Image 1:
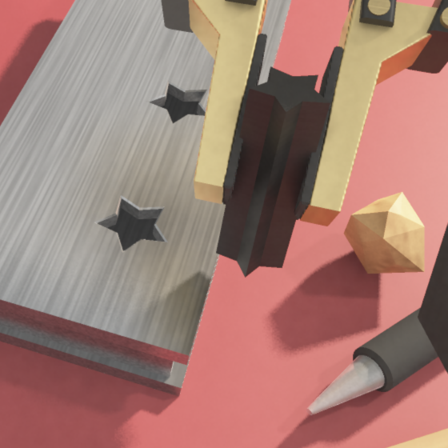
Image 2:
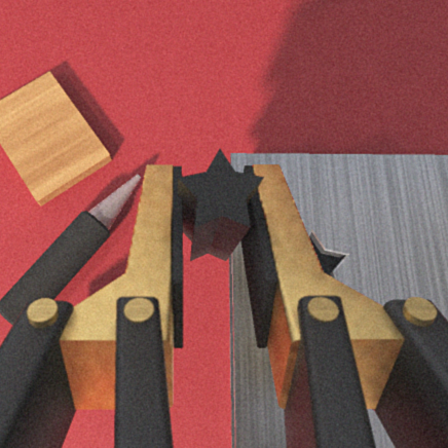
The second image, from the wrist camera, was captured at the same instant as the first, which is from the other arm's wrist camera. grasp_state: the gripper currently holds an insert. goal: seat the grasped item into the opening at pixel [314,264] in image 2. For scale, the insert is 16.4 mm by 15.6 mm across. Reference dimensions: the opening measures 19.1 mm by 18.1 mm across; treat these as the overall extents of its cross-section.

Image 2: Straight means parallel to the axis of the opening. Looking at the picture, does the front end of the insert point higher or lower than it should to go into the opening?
higher

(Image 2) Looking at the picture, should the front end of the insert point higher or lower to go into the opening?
lower

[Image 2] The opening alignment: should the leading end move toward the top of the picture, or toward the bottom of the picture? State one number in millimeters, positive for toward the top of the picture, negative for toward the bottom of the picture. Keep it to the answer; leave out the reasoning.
-6.8

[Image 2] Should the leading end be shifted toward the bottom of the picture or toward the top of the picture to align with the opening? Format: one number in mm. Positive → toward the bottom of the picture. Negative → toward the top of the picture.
6.8

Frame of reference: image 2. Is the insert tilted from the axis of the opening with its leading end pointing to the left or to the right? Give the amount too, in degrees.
Left, 2°

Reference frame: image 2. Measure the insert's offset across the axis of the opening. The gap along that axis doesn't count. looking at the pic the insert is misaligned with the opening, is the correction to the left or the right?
to the right

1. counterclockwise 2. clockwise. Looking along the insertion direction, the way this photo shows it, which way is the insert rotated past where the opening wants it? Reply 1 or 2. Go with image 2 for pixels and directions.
1

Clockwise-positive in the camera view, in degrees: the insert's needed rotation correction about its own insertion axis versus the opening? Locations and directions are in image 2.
2°

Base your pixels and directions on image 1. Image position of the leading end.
(250, 253)

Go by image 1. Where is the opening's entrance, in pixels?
(133, 223)

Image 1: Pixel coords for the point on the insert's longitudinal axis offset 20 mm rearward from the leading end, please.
(264, 193)

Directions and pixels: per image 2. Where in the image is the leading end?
(207, 236)

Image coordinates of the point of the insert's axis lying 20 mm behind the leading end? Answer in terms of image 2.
(211, 222)

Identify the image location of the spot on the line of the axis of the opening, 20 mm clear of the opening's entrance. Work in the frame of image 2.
(332, 249)

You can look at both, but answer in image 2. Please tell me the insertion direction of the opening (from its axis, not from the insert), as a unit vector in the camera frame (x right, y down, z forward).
[0.04, 0.38, 0.92]

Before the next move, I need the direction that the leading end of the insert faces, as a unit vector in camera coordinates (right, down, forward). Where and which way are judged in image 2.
[0.01, 0.30, 0.95]

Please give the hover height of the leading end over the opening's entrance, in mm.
7.3 mm

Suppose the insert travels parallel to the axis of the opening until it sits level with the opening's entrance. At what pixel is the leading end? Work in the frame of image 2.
(206, 243)

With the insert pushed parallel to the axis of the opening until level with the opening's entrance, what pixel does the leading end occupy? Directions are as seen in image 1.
(244, 271)

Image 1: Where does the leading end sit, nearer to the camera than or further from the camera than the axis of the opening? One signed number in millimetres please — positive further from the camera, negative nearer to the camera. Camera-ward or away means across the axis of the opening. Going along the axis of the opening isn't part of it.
-8.5
